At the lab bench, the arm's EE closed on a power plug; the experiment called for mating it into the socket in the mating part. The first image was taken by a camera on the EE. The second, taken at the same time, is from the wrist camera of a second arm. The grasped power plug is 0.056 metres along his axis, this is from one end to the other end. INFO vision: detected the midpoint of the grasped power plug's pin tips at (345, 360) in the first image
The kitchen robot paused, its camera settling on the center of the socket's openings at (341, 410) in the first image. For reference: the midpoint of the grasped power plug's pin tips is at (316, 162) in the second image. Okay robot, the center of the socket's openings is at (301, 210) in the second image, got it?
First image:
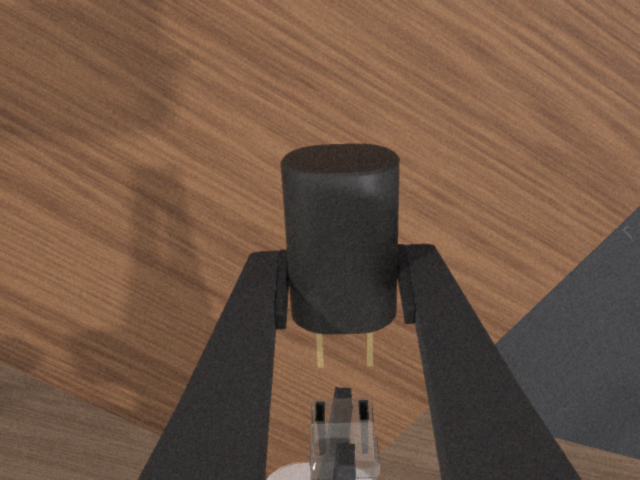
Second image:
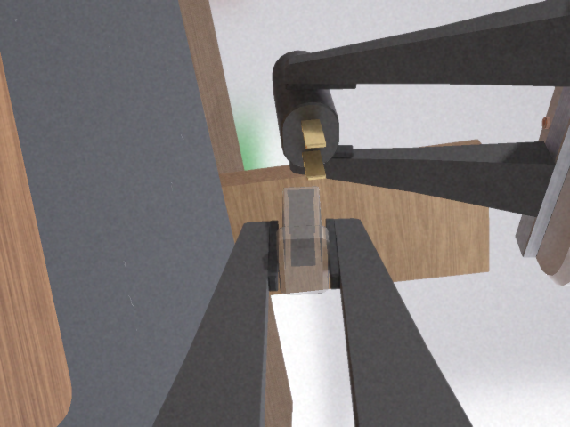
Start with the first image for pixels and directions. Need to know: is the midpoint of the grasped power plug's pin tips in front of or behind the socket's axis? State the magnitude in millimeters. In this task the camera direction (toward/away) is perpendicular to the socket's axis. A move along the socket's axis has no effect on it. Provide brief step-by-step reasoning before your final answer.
The first image: tip at (345, 360), socket at (341, 410)
The second image: tip at (316, 162), socket at (301, 210)
Let g be the gap along the axis, d the offset away from the first image's camera, and s the offset to the right in the first image
s ≈ 1.6 mm
In the first image it looks 12.6 mm out along the axis: 0.68 g + 0.74 d = 12.6
In the second image it looks 5.3 mm across the axis (right is positive): -1.0 d - 0.01 s = 5.3
Solving: g = 24.3 mm, d = -5.3 mm
Answer: 5.3 mm in front
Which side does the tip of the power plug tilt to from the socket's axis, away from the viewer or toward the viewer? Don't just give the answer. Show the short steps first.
If it were straight, the power plug would be seen about 47° from end-on
It's seen about 52° from end-on
Its tail end leans 52 - 47 = 5° away from the viewer, so its tip points toward the viewer
Answer: Toward
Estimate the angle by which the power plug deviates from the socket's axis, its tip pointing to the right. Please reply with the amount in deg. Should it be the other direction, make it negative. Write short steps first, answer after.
Tip at (345, 360)
50 mm back along its center line: (340, 182)
If it were straight, that would be at (336, 191)
The difference has a component of 4.4 px to the right
At about 4.49 px/mm, that's 4.4 / 4.49 = 1.0 mm
Its tail end leans asin(1.0 / 50) = 1° that way, so its tip points to the left
Answer: -1
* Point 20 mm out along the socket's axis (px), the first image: (339, 359)
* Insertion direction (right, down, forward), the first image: [0.06, 0.84, 0.53]
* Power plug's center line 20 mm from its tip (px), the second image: (308, 129)
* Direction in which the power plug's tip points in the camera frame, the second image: [0.09, 0.65, -0.75]
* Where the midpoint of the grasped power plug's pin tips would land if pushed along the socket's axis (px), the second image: (320, 213)
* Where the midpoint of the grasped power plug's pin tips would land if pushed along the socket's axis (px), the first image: (348, 424)
